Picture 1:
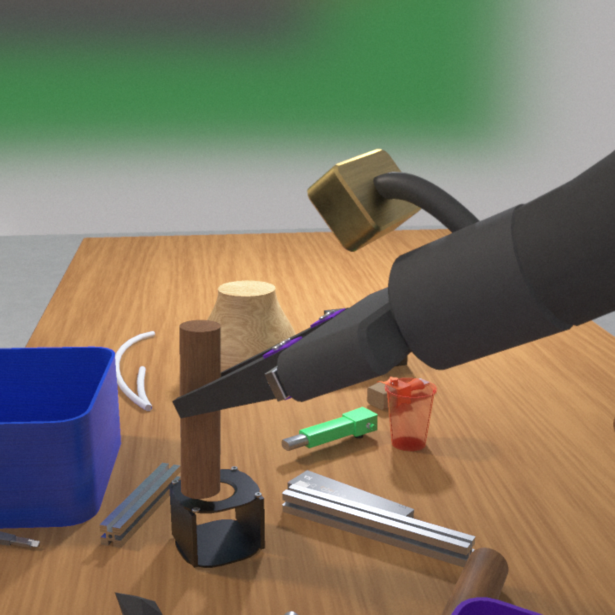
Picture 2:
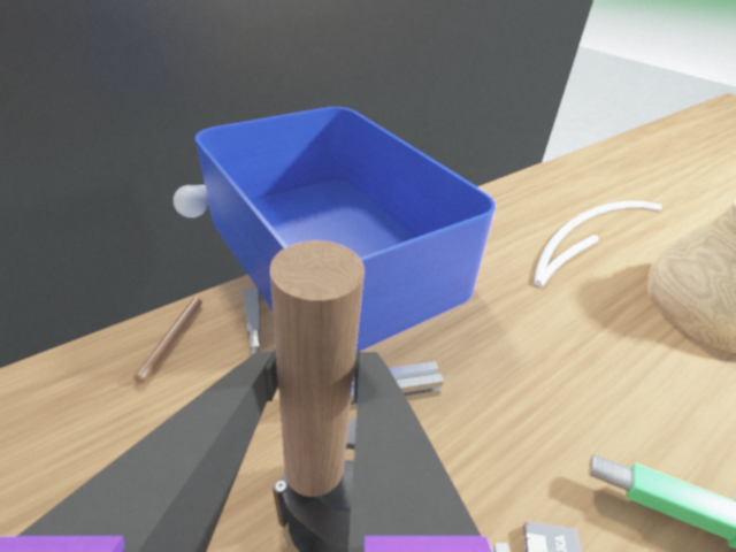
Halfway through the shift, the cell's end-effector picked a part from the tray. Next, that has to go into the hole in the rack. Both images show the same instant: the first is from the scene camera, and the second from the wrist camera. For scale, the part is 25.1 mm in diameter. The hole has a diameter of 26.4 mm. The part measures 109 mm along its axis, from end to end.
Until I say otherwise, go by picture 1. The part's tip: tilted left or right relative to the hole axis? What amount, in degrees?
2 deg left
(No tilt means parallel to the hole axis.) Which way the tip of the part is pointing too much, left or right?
It points too much to the left.
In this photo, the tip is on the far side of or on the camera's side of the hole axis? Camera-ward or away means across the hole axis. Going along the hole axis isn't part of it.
camera's side
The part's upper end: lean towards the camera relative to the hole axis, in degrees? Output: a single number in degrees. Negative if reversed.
-1
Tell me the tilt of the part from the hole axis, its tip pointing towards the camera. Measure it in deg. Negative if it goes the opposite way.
1
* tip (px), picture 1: [200, 489]
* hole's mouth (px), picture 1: [214, 489]
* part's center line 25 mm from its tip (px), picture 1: [200, 453]
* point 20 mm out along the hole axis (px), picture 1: [213, 462]
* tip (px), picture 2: [314, 466]
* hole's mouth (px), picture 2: [346, 475]
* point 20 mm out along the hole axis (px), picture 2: [347, 451]
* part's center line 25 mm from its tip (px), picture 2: [314, 435]
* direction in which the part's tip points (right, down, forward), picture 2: [-0.09, 0.76, 0.64]
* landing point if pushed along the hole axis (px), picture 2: [314, 474]
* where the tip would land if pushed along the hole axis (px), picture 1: [201, 499]
